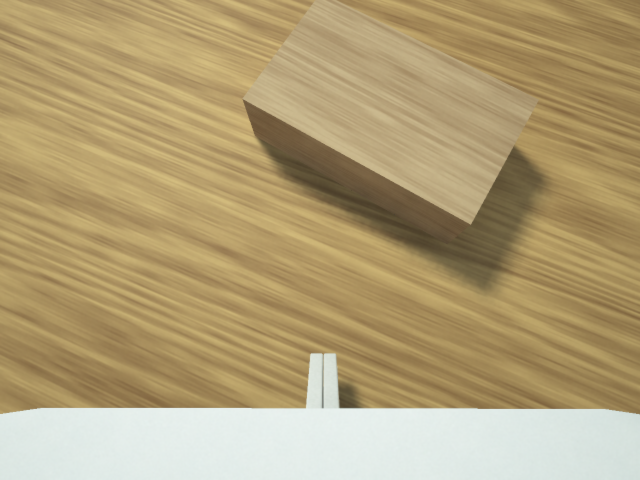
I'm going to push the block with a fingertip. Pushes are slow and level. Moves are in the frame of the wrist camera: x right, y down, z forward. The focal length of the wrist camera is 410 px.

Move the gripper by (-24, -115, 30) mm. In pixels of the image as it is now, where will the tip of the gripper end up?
(261, 67)

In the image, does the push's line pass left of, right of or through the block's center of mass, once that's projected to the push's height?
Left of it

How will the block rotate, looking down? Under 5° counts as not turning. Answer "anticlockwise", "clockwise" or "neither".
clockwise

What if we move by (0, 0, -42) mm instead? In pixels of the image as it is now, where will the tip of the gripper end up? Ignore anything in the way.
(325, 444)

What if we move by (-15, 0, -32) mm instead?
(264, 424)

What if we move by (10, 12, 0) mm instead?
(355, 417)

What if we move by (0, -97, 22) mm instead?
(323, 105)
